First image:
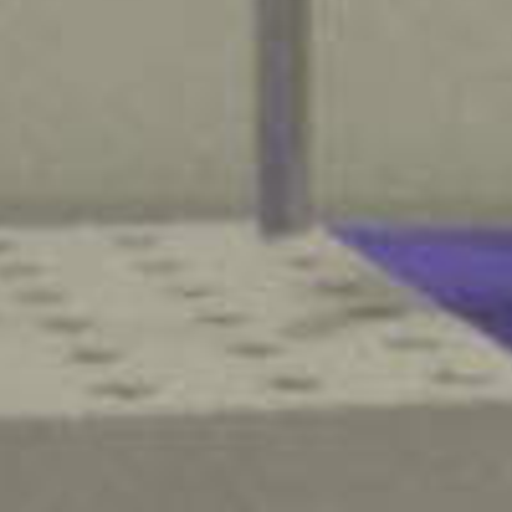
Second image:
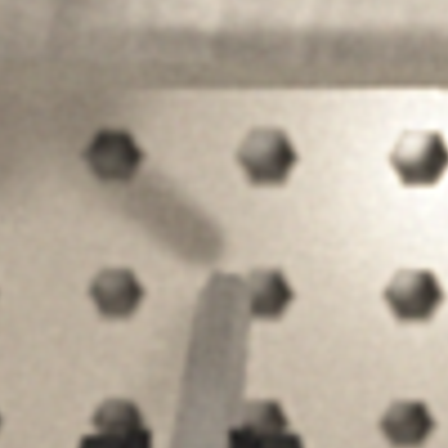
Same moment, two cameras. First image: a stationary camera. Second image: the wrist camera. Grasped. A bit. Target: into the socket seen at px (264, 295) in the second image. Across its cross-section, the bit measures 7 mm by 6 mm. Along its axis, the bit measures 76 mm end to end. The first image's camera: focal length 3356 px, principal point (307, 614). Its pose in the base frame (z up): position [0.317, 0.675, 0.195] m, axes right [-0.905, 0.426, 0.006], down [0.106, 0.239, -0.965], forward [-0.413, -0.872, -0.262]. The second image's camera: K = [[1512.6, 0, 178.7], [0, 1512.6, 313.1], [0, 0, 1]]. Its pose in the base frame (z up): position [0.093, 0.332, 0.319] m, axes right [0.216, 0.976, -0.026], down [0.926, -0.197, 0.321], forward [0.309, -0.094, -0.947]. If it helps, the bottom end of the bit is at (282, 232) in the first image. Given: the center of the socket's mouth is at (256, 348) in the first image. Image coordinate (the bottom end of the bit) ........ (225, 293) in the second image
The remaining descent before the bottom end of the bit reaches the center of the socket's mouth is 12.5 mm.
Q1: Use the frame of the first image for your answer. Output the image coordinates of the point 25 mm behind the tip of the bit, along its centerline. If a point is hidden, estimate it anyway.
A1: (281, 16)

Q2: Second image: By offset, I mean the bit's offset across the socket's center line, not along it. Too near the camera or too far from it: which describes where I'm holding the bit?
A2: Too near the camera.

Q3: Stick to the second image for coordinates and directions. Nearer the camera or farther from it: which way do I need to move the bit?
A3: Farther from it.

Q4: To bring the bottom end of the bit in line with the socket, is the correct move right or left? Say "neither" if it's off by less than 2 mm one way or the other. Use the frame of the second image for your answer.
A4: right

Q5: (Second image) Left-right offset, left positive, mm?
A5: 5 mm

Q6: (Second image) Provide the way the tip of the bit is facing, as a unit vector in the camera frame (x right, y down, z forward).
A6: [0.07, -0.32, 0.94]

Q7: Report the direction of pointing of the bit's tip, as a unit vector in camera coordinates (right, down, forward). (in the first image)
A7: [0.00, 0.98, 0.22]

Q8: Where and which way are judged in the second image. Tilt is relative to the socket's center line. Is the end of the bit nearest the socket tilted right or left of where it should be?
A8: right

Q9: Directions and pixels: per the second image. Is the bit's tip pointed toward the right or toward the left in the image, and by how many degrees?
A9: Toward the right, 2°

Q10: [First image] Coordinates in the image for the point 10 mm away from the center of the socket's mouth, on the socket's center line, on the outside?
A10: (257, 262)

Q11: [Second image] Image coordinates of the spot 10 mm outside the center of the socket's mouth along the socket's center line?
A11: (266, 319)

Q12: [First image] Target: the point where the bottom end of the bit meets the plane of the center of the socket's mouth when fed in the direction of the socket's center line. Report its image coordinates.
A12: (282, 338)

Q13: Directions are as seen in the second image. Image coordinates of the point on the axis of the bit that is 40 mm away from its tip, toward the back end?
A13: (209, 413)

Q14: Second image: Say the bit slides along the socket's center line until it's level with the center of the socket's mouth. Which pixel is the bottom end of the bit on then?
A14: (224, 265)

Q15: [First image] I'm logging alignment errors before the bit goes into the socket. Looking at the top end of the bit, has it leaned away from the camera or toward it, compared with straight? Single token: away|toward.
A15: away

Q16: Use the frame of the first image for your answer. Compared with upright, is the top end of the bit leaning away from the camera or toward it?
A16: away
